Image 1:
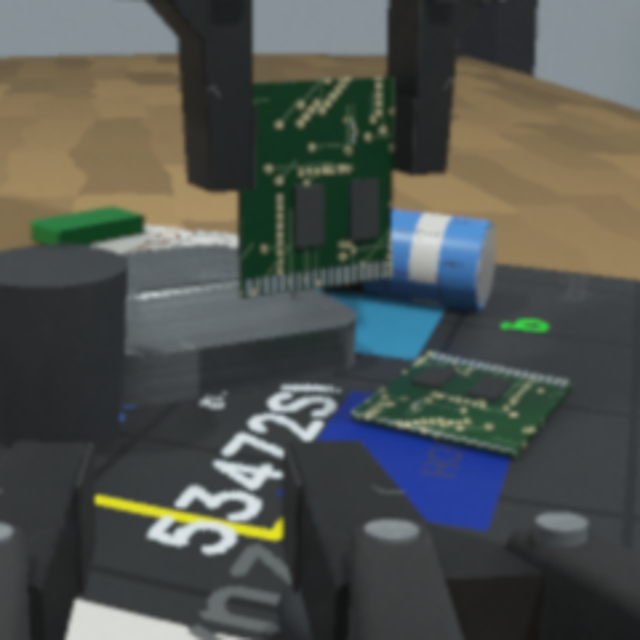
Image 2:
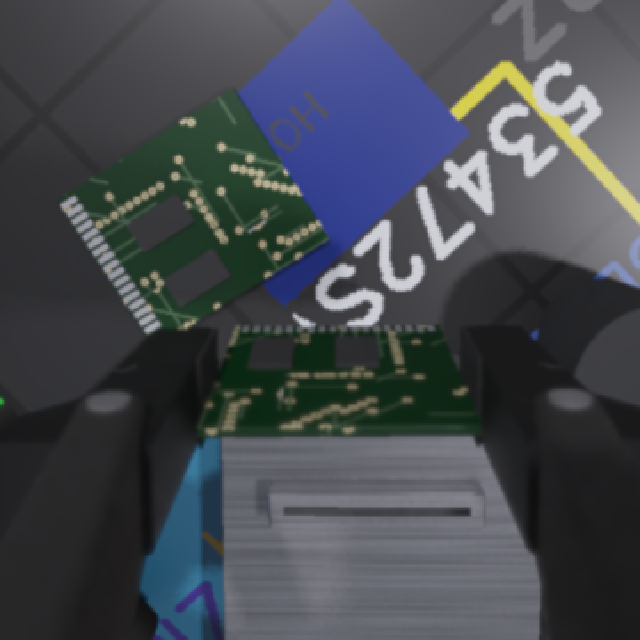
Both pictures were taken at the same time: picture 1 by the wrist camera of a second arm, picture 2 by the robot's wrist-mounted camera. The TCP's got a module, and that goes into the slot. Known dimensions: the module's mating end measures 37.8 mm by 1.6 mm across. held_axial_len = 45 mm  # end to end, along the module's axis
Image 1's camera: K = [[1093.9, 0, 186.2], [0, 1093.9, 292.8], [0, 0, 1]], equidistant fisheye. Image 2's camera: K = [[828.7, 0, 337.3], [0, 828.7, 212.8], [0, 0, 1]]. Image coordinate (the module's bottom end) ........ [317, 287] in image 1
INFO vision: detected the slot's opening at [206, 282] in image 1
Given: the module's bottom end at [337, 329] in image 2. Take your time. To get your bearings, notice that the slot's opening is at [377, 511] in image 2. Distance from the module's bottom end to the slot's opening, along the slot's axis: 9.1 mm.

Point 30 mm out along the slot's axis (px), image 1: [207, 163]
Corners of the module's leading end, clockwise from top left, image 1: [238, 297], [387, 276], [391, 277], [242, 299]
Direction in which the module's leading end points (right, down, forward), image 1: [0.02, 0.97, 0.26]
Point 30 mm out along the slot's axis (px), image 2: [385, 597]
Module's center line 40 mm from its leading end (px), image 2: [339, 416]
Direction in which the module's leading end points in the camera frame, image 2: [-0.01, -0.17, 0.99]
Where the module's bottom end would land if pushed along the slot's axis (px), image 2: [337, 317]
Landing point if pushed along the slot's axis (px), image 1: [316, 326]
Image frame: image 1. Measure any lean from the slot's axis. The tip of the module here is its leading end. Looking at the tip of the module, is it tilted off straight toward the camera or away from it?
Toward
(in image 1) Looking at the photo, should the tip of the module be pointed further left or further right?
It should be pointed further left.
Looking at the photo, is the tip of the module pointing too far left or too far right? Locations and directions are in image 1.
It's pointing too far right.
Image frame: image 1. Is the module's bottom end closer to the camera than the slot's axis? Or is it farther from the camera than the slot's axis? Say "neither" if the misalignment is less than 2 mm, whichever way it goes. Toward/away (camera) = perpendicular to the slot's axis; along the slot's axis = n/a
Closer
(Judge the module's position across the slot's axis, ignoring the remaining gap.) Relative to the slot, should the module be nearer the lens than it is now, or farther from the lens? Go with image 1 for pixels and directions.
Farther
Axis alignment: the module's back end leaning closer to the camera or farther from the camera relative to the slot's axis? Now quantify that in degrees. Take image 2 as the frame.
Farther, 3°
